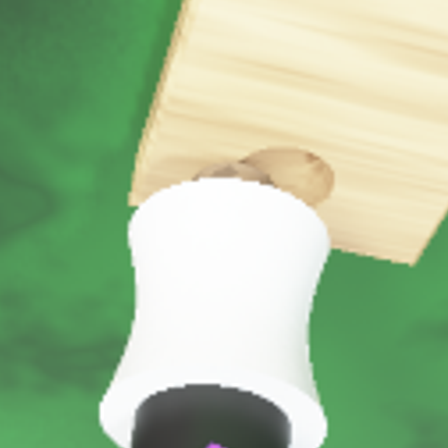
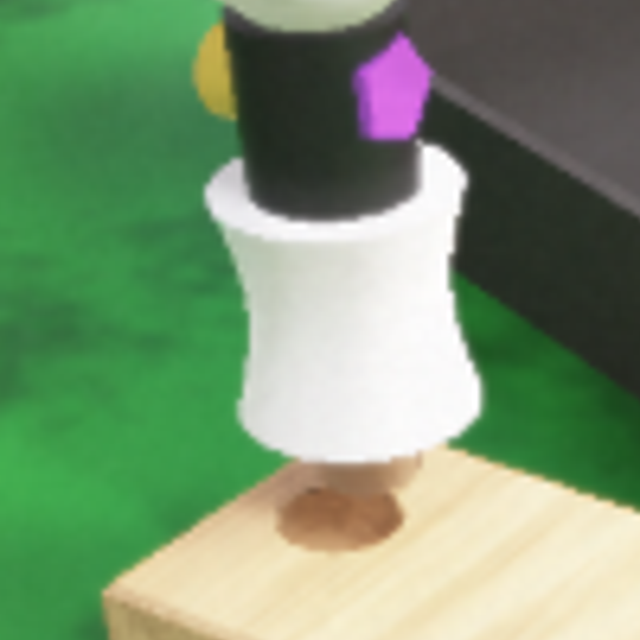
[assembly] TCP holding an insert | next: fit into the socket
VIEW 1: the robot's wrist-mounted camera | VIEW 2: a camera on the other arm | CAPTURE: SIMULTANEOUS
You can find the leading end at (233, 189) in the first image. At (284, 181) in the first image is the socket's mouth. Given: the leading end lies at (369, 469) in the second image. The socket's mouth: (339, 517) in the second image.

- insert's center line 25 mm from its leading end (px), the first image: (216, 382)
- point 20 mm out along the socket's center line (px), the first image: (276, 325)
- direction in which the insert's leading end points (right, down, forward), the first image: [0.05, -0.71, 0.70]
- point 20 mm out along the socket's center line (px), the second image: (321, 331)
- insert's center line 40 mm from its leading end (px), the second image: (322, 74)
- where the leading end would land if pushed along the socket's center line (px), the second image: (371, 488)
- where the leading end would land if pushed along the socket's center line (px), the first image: (234, 175)
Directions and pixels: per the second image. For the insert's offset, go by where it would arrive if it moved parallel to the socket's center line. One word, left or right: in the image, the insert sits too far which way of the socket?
right
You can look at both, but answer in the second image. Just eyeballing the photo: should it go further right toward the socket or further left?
It should go further left.
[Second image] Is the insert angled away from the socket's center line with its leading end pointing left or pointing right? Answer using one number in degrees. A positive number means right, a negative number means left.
1
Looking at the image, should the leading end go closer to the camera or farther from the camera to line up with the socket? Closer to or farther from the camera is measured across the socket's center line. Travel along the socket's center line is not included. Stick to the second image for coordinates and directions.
closer
